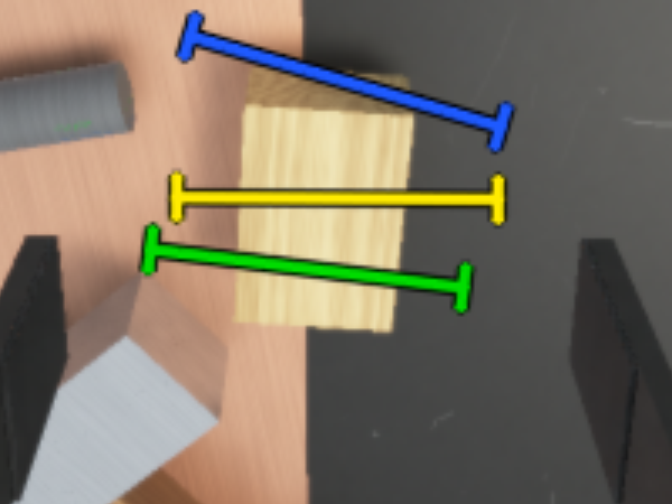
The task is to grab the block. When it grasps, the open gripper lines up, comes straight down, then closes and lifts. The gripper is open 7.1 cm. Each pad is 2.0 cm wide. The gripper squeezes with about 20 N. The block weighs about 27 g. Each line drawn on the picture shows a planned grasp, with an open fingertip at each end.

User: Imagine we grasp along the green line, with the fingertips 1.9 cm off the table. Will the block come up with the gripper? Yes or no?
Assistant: Yes
